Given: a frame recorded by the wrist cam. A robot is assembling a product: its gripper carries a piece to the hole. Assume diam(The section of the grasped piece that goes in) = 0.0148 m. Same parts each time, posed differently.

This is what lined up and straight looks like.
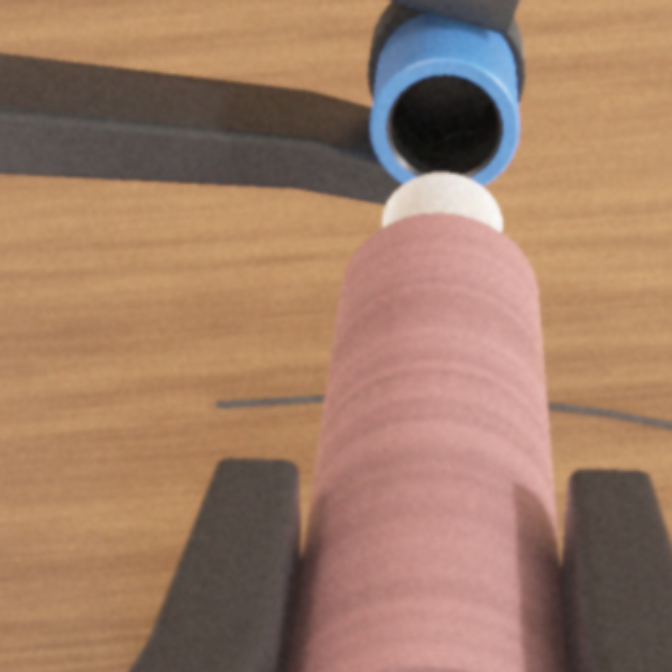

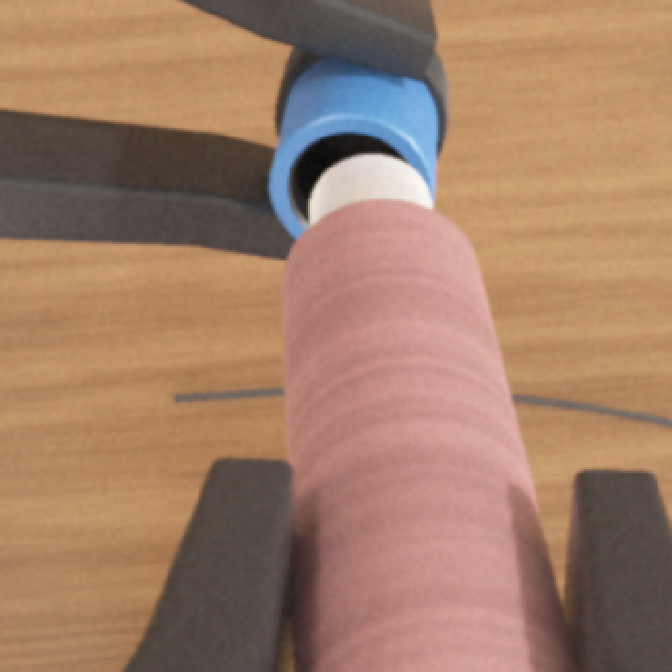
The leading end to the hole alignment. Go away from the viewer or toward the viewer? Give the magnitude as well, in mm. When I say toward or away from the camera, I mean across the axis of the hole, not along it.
2.0 mm away
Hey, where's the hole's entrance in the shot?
(351, 190)

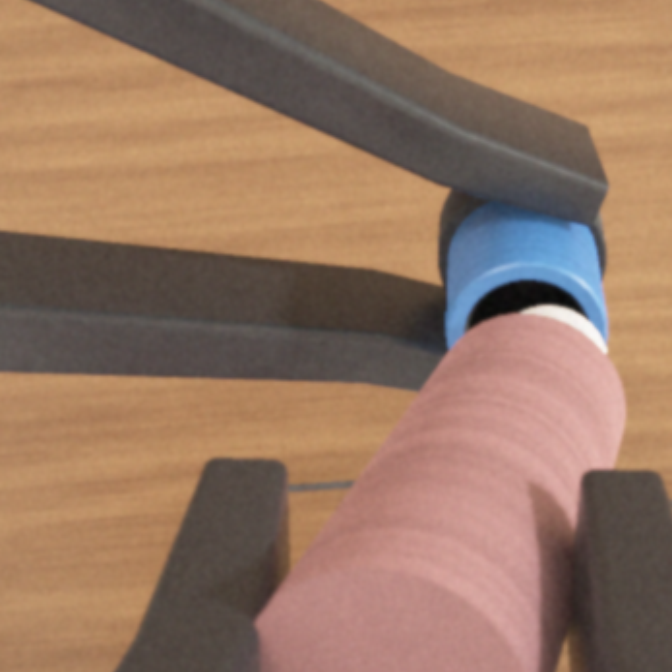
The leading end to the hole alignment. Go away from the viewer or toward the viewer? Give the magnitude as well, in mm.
0.9 mm toward
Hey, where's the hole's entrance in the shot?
(527, 334)
